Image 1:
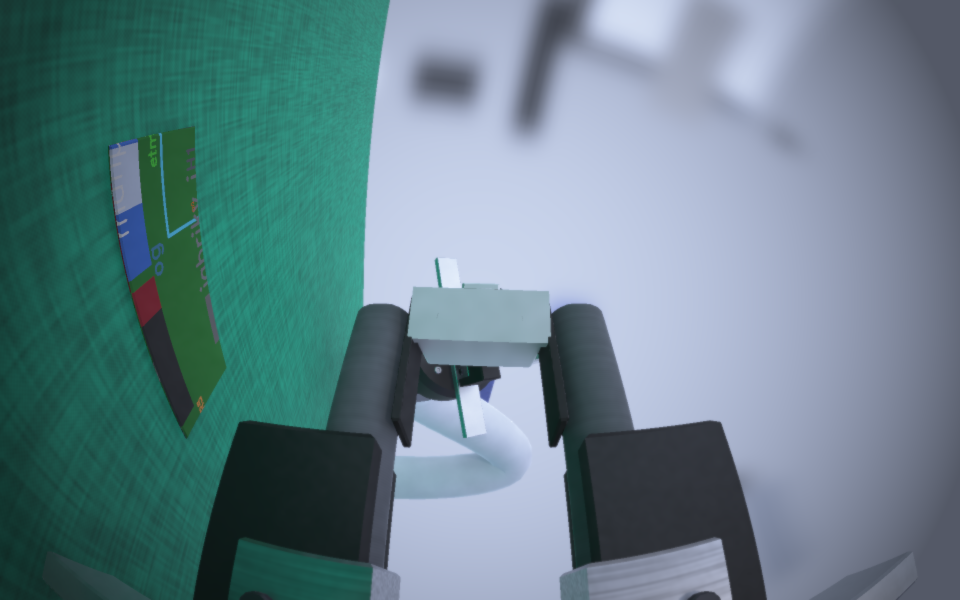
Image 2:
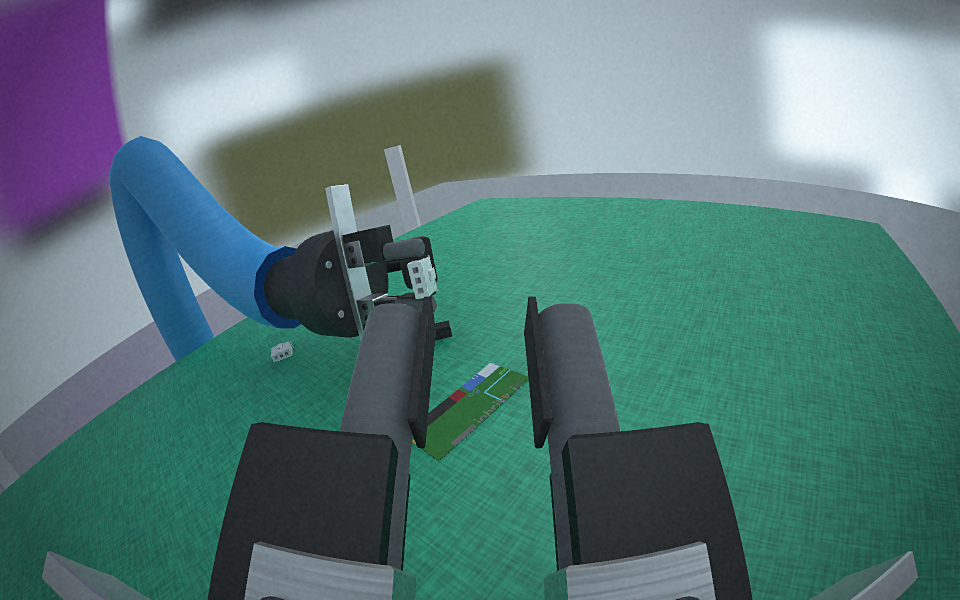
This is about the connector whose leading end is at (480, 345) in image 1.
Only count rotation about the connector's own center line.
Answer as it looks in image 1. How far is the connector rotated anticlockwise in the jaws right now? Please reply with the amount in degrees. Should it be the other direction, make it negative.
-2
